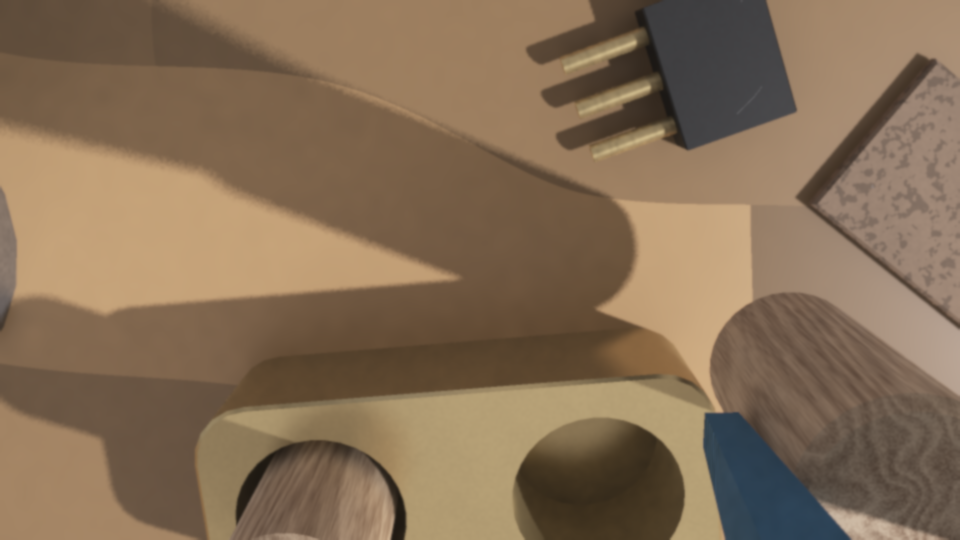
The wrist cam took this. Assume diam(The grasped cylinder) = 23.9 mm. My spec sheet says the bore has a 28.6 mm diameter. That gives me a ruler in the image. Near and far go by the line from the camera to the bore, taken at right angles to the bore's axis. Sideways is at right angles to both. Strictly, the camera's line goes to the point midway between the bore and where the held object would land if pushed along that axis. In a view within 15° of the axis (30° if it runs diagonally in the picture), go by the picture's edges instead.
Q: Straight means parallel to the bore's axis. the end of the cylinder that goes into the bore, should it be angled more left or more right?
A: left
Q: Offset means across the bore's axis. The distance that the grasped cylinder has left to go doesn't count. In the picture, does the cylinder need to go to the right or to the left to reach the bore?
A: It needs to go to the left.
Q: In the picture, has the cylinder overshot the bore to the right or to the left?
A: It has overshot to the right.
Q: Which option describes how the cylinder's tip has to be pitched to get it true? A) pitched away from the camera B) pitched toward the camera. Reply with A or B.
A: B
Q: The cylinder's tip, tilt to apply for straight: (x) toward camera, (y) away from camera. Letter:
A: x
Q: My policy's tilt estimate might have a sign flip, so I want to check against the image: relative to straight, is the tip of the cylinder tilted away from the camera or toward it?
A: The tip is tilted away from the camera.
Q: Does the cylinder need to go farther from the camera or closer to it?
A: Farther from the camera, by 7.1 mm.
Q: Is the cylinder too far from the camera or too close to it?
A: Too close to the camera, by 7.1 mm.
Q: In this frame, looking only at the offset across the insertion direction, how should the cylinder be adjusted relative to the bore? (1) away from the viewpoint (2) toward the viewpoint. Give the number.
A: 1
